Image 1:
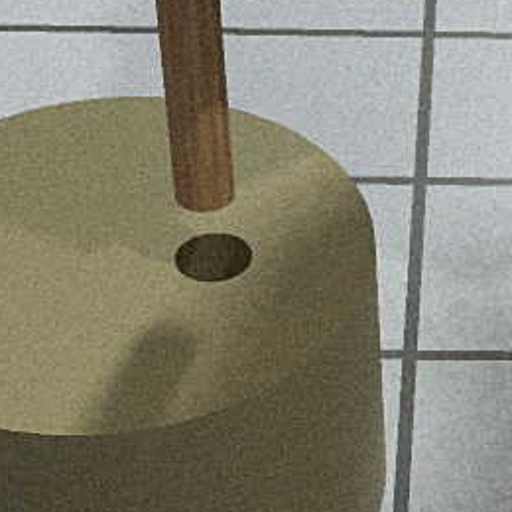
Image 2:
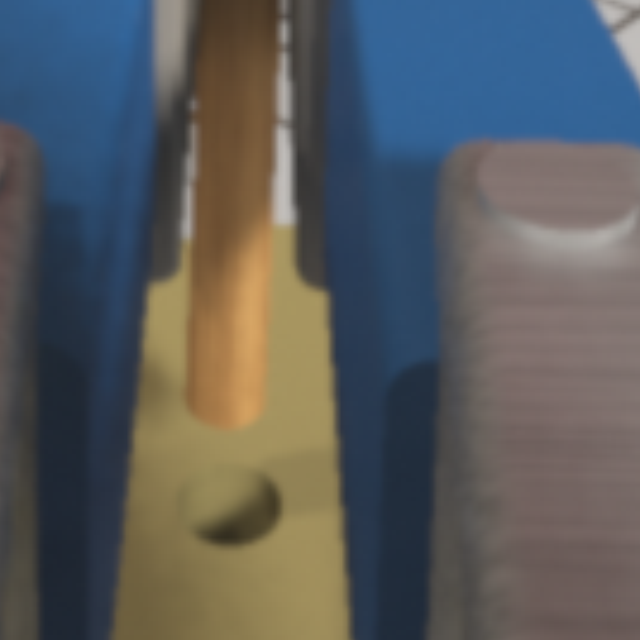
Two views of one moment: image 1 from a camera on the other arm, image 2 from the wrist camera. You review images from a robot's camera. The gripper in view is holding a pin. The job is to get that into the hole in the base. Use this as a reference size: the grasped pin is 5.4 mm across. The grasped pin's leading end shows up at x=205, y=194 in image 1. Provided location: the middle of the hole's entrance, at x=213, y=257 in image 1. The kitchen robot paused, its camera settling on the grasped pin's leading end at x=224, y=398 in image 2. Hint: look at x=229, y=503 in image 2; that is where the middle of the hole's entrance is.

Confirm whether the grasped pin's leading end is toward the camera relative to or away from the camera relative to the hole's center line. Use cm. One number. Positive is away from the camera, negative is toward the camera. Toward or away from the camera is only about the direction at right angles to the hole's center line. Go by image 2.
+0.04
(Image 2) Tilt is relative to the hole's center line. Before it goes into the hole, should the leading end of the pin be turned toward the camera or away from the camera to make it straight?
toward
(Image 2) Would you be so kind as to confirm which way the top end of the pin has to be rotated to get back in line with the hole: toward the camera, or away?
Away
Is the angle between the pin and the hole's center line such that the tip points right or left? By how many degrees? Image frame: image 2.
left, 1 degree
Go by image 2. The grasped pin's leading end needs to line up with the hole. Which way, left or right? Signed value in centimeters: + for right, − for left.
+0.04
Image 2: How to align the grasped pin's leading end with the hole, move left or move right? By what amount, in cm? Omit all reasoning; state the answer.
right, 0.04 cm
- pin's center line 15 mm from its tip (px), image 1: x=192, y=52
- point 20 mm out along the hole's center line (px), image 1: x=192, y=80
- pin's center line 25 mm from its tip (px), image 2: x=238, y=66
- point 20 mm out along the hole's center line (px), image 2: x=234, y=240
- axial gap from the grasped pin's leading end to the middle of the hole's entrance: 0.78 cm
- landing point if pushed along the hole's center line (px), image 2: x=223, y=498
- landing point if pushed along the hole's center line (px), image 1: x=212, y=261
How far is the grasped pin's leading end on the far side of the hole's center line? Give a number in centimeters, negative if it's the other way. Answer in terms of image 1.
-0.06
